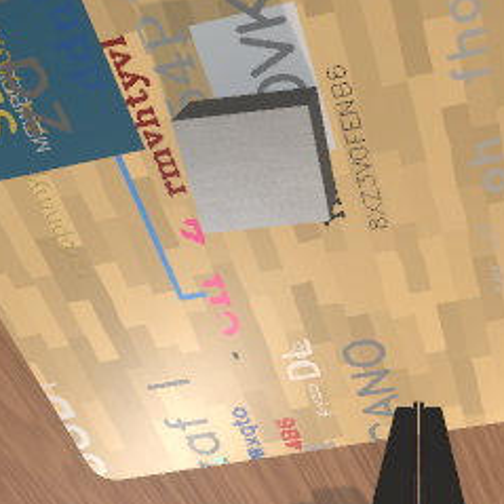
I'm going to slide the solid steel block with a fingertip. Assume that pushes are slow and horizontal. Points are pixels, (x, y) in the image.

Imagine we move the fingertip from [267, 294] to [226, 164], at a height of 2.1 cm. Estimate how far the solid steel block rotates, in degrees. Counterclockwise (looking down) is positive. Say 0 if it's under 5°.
-32
